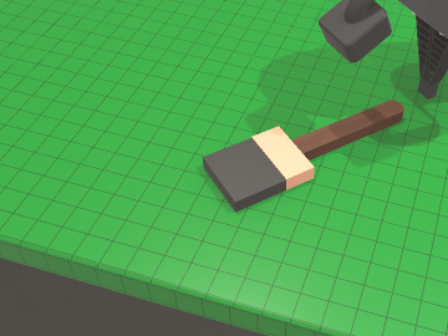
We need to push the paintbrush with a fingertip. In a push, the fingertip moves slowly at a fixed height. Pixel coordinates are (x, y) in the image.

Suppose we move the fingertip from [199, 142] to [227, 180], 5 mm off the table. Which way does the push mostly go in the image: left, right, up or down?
down

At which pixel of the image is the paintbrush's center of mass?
[293, 152]

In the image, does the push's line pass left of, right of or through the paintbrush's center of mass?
Left of it

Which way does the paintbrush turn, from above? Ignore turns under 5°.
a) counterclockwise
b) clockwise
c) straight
a
